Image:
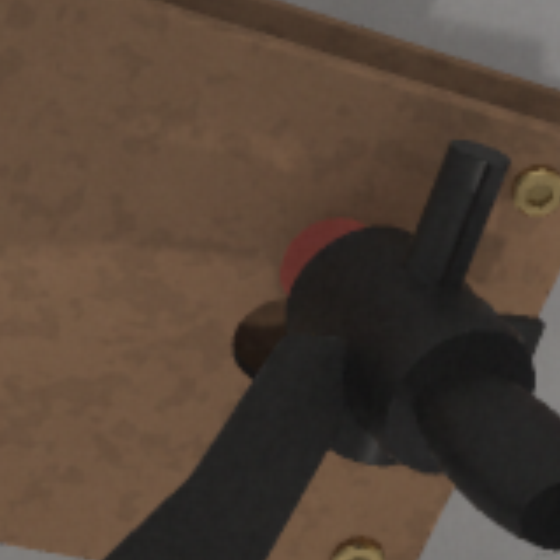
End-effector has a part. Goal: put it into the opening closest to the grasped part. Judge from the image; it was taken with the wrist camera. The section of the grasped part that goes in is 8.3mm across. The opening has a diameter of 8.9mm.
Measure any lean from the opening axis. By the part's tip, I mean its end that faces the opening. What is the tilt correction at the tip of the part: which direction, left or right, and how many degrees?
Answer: Right, 20°
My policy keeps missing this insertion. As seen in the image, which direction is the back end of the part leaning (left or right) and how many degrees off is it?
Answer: Right, 20 degrees
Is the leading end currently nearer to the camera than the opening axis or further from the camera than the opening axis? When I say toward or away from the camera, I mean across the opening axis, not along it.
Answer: Nearer
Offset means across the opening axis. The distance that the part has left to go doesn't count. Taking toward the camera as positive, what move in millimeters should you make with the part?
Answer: -8.8 mm
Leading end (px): (324,258)
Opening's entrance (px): (287,342)
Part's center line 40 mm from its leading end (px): (542,485)
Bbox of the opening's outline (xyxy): [231, 297, 341, 386]
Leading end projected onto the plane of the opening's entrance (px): (324,250)
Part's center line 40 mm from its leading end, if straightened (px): (332,555)
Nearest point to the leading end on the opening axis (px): (287,351)
